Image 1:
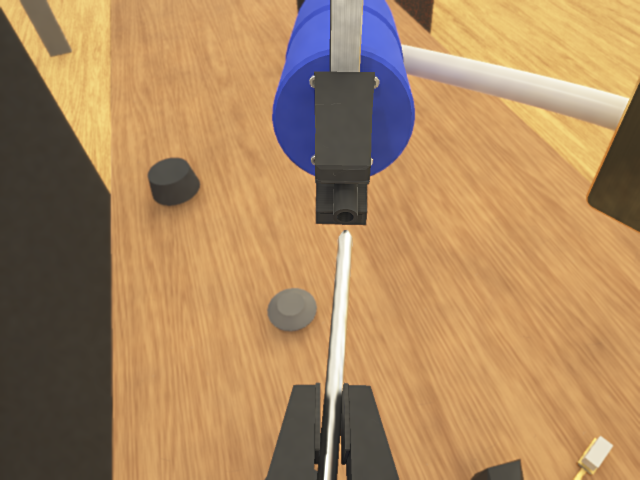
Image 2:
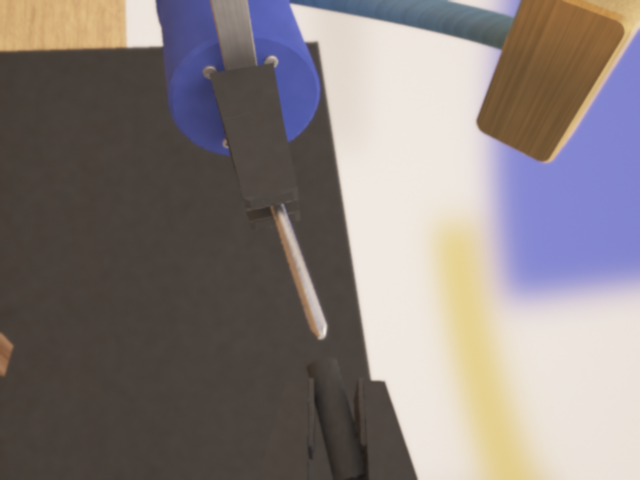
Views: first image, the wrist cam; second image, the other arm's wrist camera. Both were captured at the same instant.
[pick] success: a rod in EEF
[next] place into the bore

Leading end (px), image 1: (346, 231)
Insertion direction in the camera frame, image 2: [0.24, 0.79, -0.56]
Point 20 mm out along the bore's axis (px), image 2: (303, 295)
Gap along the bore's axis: 7 mm
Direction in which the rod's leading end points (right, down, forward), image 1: [0.09, -0.84, 0.54]
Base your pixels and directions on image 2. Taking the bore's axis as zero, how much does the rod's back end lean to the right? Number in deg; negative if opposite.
-4
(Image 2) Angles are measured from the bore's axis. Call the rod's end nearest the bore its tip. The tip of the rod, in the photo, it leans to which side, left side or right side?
right
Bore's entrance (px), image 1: (345, 217)
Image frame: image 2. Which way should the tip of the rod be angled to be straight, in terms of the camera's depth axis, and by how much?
Away from the camera, 3°
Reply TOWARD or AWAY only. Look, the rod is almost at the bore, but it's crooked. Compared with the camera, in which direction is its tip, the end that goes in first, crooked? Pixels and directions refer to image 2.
TOWARD
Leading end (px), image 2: (321, 337)
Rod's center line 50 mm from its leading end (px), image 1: (332, 404)
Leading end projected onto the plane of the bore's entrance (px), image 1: (346, 213)
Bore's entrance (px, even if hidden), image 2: (321, 364)
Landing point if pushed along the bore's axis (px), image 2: (328, 362)
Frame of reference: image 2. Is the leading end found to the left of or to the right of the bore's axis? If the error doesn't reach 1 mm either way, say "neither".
Right
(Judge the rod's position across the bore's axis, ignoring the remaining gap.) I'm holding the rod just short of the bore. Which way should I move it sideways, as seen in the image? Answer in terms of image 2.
Left.
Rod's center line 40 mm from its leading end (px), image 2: (283, 225)
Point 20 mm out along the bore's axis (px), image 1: (344, 271)
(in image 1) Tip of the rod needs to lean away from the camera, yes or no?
Yes
